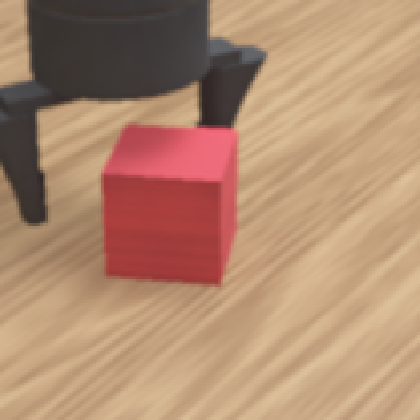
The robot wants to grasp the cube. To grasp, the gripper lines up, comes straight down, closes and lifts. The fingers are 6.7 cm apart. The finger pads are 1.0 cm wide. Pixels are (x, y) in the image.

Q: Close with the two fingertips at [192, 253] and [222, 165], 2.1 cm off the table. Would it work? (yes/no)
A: yes
